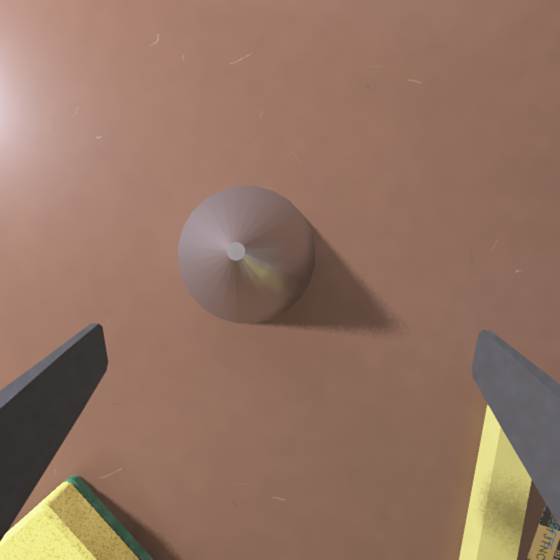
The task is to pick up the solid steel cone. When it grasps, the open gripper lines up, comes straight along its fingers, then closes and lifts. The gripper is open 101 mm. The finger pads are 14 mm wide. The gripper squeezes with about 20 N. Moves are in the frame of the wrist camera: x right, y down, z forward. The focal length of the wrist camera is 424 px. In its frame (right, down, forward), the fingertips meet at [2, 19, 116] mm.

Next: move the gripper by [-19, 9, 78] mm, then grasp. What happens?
The fingers miss it, and close on air.
